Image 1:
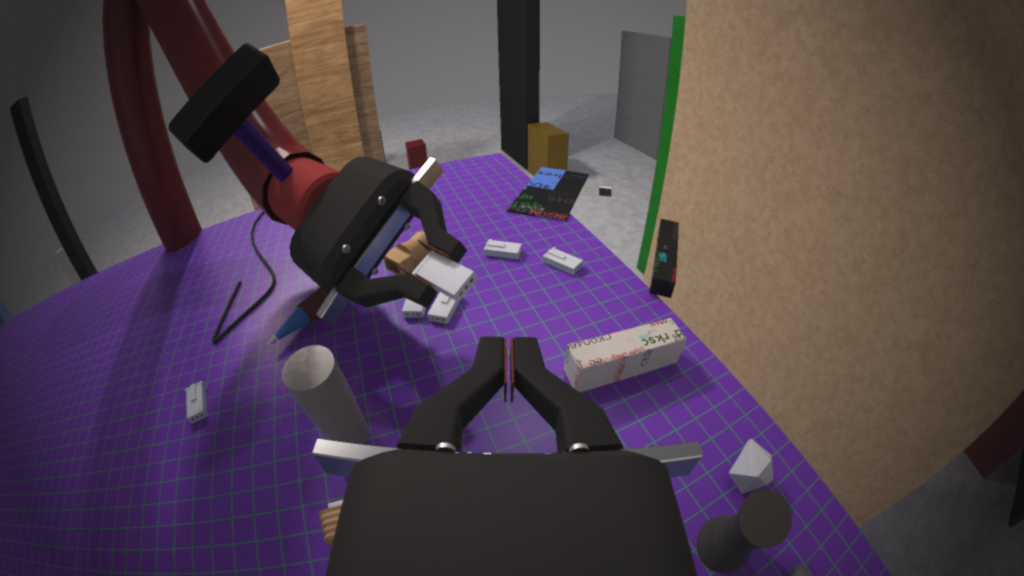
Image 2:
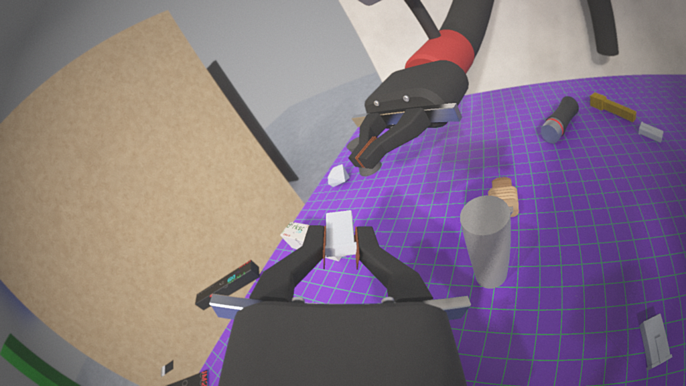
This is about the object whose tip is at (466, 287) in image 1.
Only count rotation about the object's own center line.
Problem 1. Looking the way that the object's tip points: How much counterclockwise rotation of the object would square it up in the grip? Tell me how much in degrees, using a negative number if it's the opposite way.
-10
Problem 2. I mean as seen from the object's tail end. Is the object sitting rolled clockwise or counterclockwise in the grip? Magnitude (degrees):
10° counterclockwise
